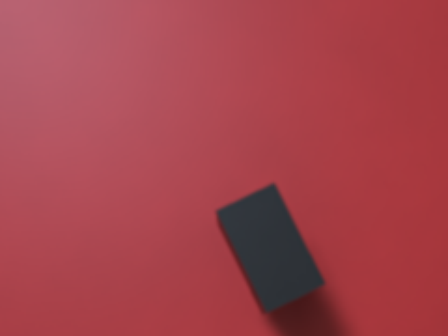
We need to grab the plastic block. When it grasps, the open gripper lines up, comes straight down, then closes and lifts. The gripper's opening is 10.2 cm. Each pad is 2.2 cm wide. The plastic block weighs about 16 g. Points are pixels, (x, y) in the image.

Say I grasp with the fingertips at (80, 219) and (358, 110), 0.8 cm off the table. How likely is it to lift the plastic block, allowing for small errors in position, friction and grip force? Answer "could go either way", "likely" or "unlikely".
unlikely
